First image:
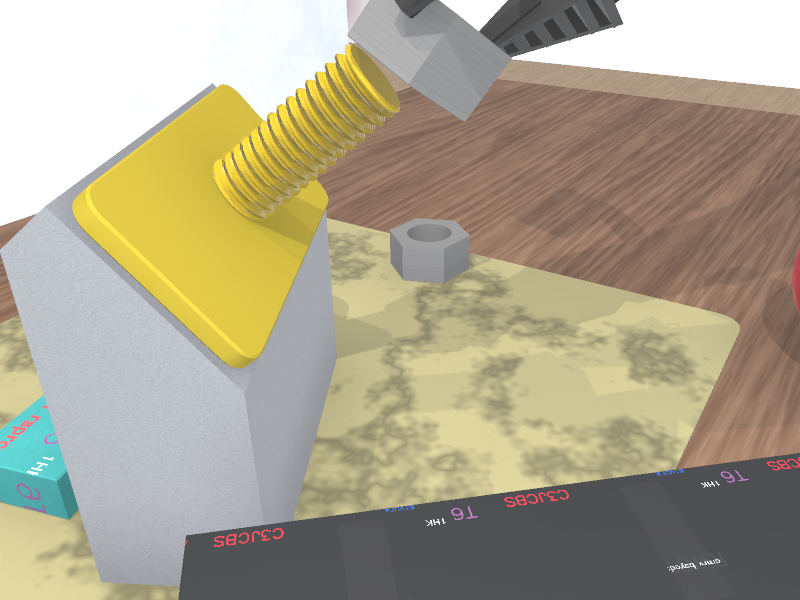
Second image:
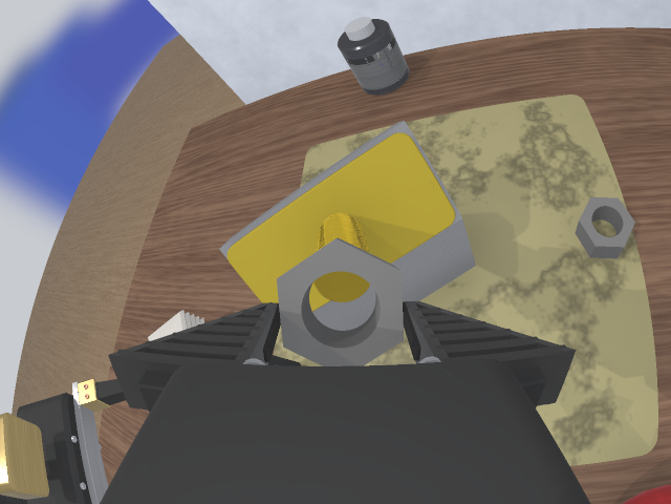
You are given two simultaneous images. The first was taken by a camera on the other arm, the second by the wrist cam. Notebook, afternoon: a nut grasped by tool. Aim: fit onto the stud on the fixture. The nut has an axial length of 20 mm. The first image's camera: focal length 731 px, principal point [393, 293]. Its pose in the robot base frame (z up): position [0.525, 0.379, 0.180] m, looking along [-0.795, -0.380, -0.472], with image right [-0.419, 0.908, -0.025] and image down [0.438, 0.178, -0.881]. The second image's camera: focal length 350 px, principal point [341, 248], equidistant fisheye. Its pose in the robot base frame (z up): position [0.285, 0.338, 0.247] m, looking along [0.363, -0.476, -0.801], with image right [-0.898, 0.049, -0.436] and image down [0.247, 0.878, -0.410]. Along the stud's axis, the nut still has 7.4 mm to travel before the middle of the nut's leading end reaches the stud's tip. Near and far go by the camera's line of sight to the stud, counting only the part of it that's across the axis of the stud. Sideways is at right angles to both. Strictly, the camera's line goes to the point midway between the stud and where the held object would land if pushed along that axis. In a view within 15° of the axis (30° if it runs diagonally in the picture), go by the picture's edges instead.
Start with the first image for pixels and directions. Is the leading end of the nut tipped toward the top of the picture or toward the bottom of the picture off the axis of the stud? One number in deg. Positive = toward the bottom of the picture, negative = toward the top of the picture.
16
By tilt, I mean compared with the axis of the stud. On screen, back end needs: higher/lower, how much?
Lower, 16°
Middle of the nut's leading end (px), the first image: [405, 75]
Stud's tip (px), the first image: [375, 76]
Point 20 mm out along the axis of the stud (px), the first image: [431, 29]
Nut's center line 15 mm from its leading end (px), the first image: [438, 28]
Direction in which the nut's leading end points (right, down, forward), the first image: [-0.58, 0.75, 0.31]
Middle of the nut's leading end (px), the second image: [342, 298]
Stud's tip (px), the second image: [342, 276]
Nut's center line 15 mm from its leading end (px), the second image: [341, 307]
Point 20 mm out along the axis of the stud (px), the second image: [342, 300]
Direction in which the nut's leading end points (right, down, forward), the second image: [0.03, -0.04, 1.00]
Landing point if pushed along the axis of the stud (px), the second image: [342, 289]
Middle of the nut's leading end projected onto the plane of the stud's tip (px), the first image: [385, 92]
